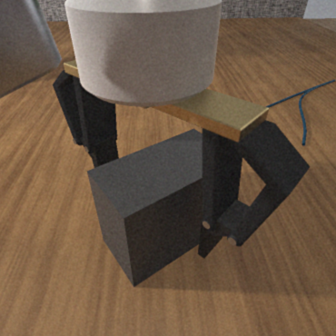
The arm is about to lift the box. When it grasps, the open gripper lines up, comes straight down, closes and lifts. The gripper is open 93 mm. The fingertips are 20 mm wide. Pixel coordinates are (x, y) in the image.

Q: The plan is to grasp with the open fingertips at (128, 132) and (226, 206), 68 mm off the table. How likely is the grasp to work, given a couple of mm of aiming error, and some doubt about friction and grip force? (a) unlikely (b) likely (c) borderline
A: c
